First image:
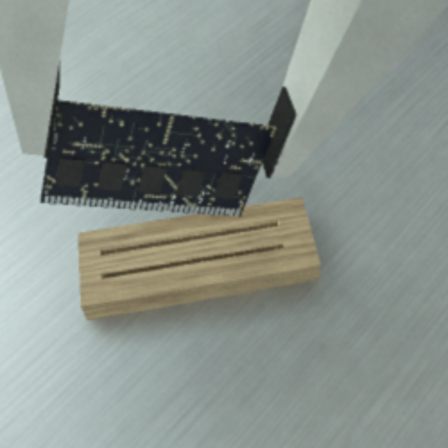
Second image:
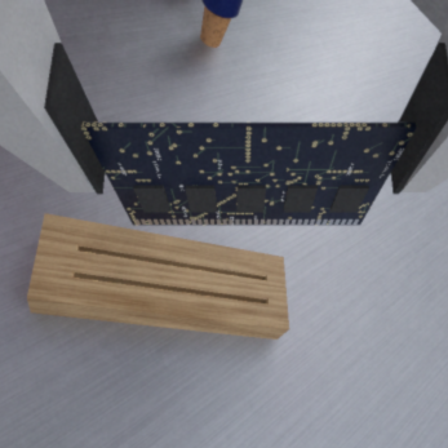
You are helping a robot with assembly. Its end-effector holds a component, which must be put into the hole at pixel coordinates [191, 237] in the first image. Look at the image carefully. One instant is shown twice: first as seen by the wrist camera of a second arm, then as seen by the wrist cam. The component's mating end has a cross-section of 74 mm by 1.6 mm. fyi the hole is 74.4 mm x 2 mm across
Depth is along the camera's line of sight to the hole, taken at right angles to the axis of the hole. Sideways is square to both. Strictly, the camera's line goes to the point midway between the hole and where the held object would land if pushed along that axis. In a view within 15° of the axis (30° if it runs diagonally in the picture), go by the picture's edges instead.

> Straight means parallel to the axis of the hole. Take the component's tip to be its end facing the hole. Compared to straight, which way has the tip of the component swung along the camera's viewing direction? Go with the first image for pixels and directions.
Toward the camera
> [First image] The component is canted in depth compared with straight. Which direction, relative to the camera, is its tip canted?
Toward the camera
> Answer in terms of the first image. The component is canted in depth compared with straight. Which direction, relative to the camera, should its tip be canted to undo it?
Away from the camera
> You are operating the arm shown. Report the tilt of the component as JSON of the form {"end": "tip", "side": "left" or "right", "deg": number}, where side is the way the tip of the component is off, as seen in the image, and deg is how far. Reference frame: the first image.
{"end": "tip", "side": "left", "deg": 20}
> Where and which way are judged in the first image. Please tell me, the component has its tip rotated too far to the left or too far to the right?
Too far to the left.
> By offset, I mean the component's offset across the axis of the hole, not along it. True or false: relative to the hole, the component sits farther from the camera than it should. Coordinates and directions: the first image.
False
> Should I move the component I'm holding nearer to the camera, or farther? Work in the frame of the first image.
I should move it farther.
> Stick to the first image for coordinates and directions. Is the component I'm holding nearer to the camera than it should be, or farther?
It's nearer than it should be.
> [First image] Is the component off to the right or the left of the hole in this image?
The left
